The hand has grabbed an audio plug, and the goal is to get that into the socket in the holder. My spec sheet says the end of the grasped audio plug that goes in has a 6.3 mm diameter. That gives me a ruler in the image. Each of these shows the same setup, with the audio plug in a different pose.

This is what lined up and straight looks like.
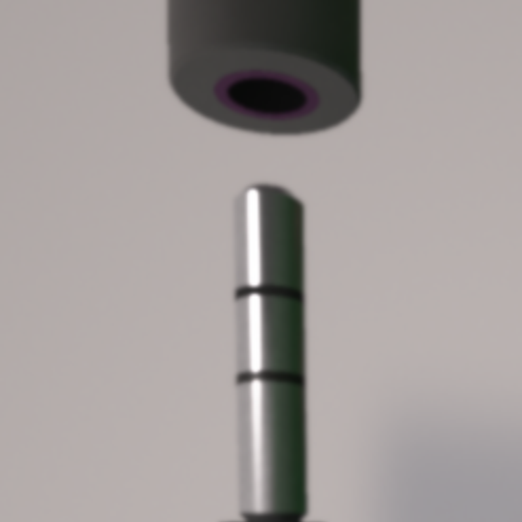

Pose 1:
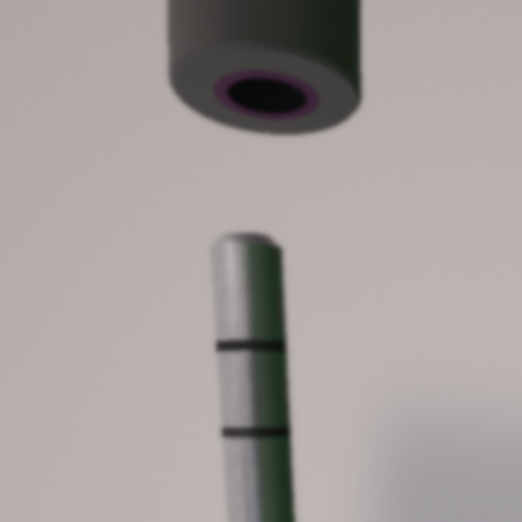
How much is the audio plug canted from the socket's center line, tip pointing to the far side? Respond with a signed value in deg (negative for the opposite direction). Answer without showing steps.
-9
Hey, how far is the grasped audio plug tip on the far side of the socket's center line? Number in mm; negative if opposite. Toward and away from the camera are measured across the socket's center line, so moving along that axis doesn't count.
-2.2
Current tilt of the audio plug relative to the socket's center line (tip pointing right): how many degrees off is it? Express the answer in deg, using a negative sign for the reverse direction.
-2
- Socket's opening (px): [267, 96]
